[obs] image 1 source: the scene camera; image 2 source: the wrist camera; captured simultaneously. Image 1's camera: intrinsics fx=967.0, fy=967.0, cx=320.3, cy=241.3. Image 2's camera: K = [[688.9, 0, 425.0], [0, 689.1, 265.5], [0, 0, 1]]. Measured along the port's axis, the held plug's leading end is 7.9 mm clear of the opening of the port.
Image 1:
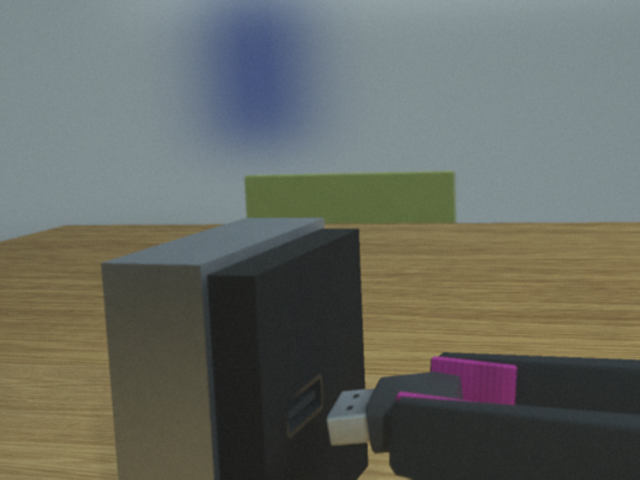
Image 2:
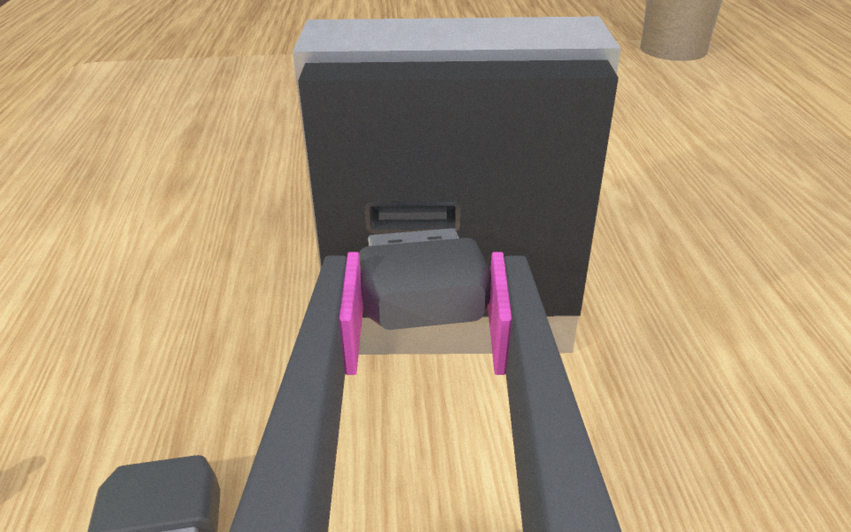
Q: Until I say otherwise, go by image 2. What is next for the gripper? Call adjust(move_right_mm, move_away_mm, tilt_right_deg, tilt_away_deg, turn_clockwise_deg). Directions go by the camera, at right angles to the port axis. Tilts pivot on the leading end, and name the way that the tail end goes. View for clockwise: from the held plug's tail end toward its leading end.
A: adjust(-0.1, -2.6, -9, 7, -1)
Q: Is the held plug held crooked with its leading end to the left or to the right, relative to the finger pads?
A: left
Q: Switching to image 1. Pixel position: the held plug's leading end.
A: (336, 417)
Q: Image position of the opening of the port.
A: (305, 404)
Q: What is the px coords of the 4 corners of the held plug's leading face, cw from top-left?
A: (342, 390), (346, 417), (330, 446), (325, 417)
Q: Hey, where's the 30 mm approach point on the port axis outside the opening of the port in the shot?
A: (425, 413)
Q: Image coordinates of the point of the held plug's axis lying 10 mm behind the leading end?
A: (377, 413)
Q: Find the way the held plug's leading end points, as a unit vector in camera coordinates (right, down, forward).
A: [-0.97, 0.13, 0.21]
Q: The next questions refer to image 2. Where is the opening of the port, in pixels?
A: (412, 217)
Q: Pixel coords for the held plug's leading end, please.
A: (412, 243)
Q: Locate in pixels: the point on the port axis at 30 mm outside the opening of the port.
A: (410, 290)
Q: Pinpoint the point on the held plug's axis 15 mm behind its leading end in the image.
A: (421, 273)
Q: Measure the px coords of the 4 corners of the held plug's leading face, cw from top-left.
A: (368, 234), (455, 227), (455, 252), (369, 259)
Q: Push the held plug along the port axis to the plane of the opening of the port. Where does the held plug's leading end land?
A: (412, 226)
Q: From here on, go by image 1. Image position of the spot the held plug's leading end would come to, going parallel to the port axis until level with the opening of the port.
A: (305, 415)
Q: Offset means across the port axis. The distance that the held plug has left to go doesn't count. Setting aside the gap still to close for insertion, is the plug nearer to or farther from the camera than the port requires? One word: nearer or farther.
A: farther
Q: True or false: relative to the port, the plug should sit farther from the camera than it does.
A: False
